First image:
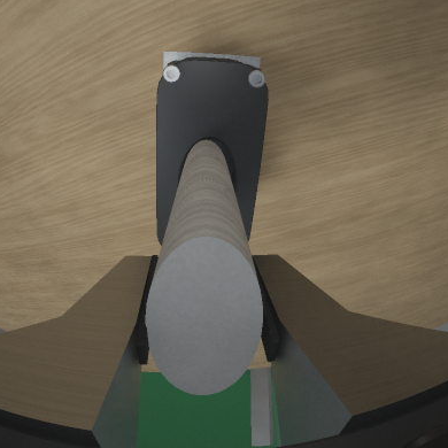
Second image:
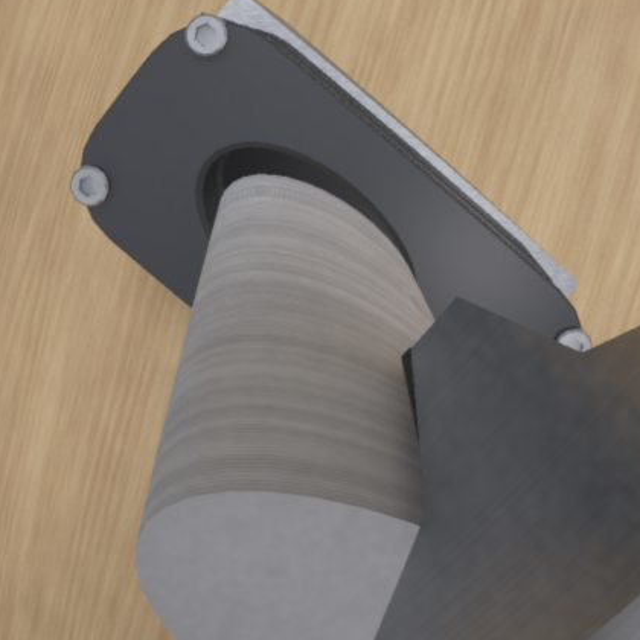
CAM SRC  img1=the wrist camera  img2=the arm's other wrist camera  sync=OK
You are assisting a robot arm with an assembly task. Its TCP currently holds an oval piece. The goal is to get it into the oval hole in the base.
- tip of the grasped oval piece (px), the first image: x=205, y=185
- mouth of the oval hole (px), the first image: x=207, y=186
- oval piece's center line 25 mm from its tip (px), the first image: x=205, y=209
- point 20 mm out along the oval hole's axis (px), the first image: x=207, y=210
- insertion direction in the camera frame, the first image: [0.02, -0.39, 0.92]
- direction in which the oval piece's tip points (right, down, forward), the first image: [0.03, -0.26, 0.97]
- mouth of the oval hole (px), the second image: x=306, y=244
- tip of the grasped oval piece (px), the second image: x=321, y=258
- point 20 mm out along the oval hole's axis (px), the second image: x=294, y=278
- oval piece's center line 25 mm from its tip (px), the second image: x=332, y=323
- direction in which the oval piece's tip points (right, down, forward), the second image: [-0.07, -0.26, 0.96]
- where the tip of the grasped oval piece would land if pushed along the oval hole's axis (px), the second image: x=323, y=250
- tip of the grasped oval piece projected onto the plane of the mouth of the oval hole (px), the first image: x=205, y=180
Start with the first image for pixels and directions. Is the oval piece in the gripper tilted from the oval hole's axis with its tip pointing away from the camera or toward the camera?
away
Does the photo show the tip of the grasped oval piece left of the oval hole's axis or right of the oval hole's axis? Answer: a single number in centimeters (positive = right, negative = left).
-0.08
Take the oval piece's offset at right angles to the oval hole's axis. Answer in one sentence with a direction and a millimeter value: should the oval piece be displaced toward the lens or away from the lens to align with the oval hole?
It should be displaced 2.7 mm away from the lens.
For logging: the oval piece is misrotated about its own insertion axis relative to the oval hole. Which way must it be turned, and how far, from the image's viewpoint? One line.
clockwise 2.2 degrees
